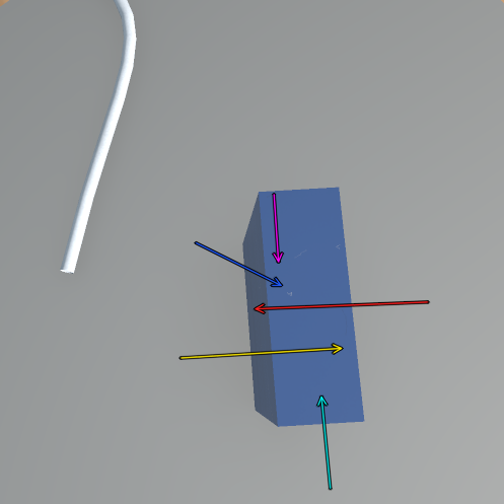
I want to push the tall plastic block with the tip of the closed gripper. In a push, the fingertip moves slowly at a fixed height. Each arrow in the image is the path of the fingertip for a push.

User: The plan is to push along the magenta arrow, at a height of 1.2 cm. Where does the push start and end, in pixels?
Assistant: From (273, 194) to (278, 261)

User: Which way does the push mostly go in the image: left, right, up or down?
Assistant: down

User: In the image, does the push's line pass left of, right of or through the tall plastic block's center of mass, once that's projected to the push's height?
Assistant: Through it

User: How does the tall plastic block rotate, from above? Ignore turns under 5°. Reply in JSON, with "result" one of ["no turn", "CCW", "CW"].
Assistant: {"result": "no turn"}
